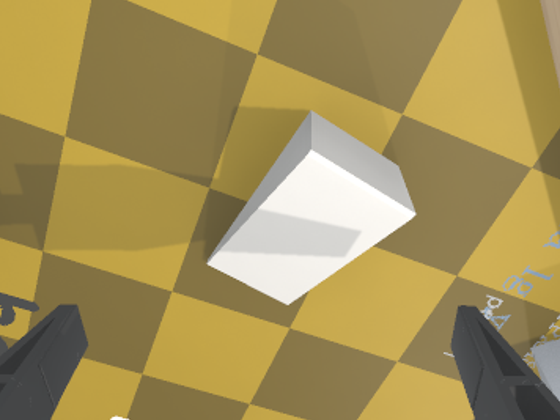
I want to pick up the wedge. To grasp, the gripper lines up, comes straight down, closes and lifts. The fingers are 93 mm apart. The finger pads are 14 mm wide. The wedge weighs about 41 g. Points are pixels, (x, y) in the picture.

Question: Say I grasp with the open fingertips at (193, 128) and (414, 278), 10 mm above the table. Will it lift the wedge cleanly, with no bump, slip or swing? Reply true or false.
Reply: true
